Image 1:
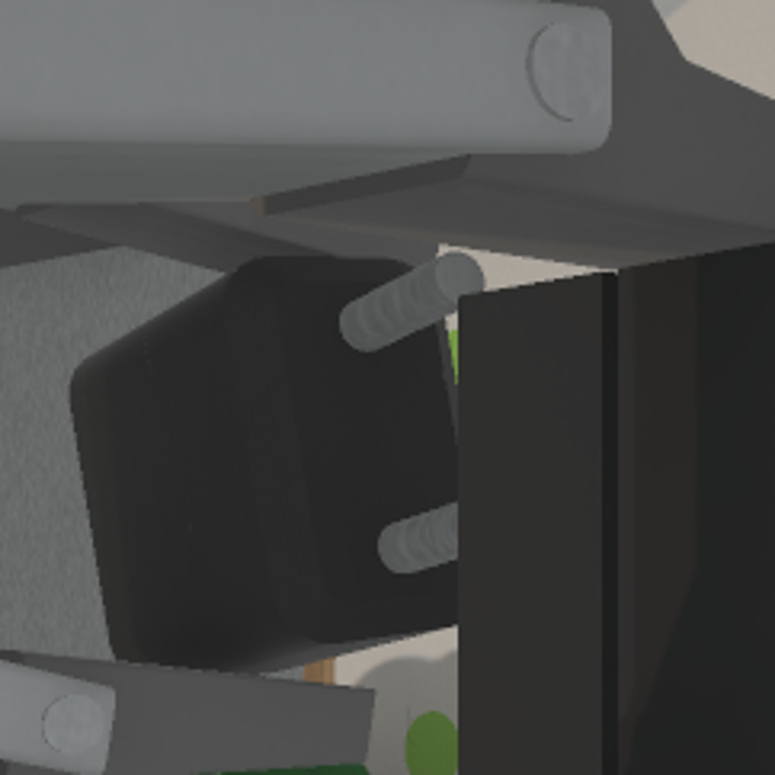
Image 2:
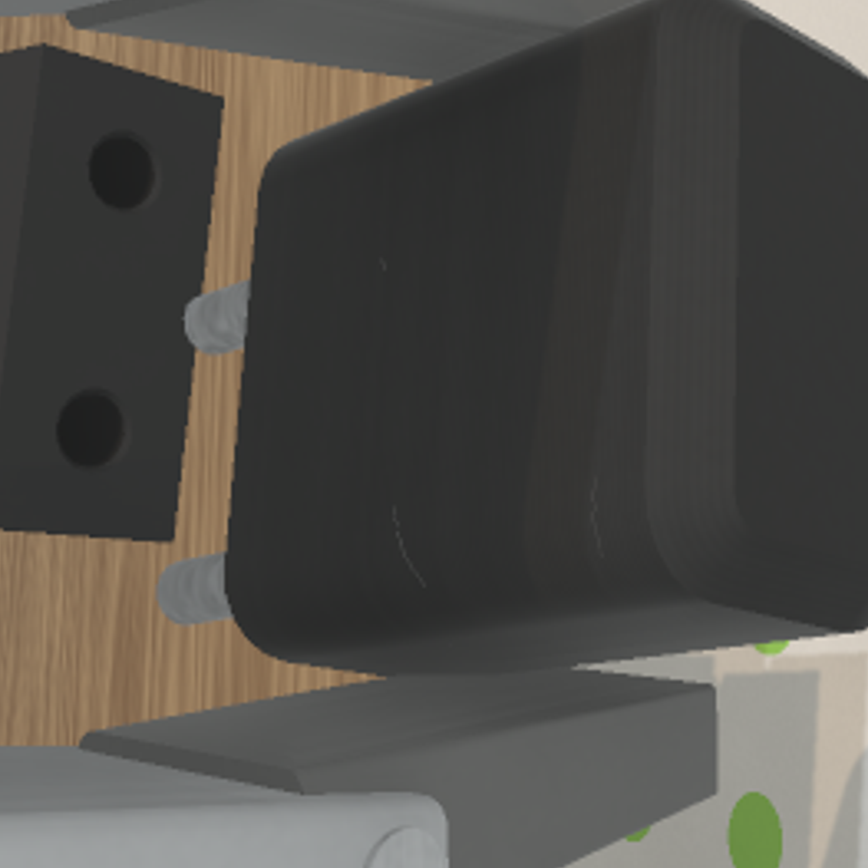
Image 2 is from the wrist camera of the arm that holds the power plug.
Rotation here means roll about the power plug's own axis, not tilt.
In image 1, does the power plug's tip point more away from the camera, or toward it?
toward
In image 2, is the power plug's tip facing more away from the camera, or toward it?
away
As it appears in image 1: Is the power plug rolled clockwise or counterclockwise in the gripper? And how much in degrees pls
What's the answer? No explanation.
14.3 degrees counterclockwise
